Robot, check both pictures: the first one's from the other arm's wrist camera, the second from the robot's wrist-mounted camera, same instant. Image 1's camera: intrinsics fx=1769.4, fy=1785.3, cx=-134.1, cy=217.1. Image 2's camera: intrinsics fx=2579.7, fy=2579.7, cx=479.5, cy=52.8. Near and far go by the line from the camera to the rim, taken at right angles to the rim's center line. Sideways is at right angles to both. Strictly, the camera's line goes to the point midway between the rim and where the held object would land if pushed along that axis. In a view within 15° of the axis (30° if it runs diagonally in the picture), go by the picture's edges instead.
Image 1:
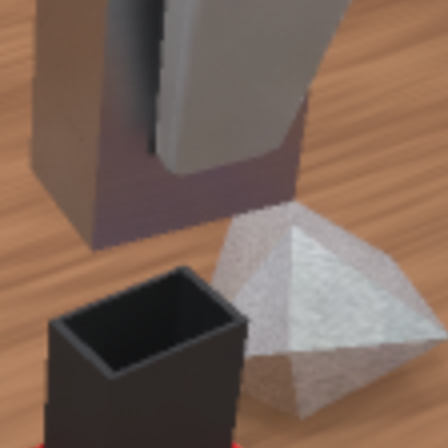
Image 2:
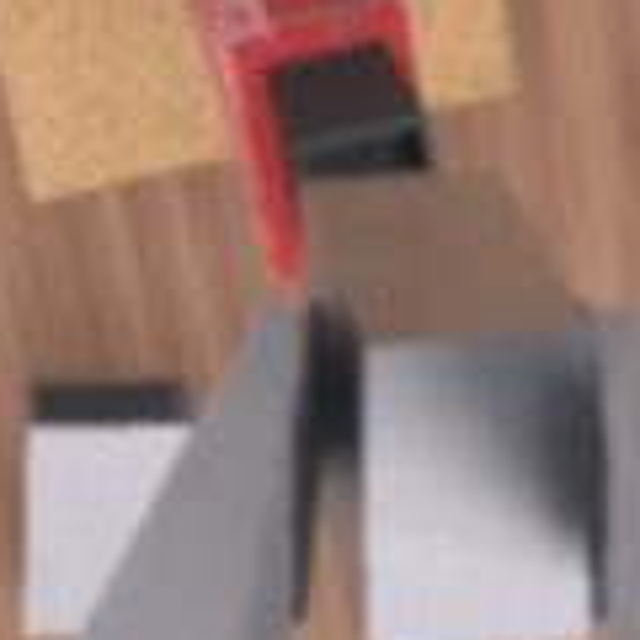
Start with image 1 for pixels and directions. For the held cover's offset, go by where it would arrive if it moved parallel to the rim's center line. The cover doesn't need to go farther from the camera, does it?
Yes, it does.
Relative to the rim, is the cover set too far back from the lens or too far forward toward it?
Too far forward toward the lens, 2.2 mm.
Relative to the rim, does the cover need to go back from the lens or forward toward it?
Back from the lens, 2.2 mm.
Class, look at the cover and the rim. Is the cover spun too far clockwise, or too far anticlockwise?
clockwise
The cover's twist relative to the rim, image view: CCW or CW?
CW
